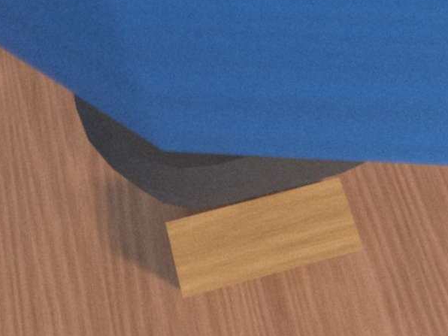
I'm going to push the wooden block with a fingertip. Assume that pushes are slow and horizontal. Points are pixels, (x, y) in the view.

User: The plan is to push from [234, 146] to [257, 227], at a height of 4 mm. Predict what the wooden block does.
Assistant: It slides along with almost no turn.
